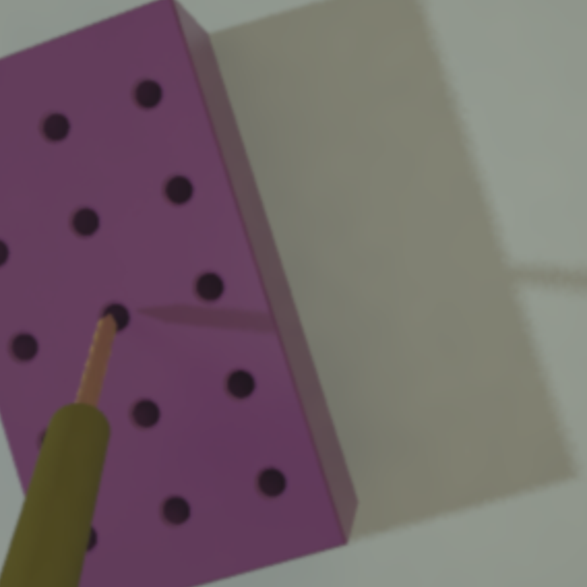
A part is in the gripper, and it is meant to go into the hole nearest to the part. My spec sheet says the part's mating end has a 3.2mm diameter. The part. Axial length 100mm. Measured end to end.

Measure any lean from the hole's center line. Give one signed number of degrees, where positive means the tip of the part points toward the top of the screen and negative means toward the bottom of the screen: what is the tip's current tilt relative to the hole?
21
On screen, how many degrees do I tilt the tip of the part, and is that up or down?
21°, down
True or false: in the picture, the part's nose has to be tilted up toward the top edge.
False
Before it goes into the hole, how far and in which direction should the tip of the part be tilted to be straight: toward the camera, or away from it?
6° toward the camera
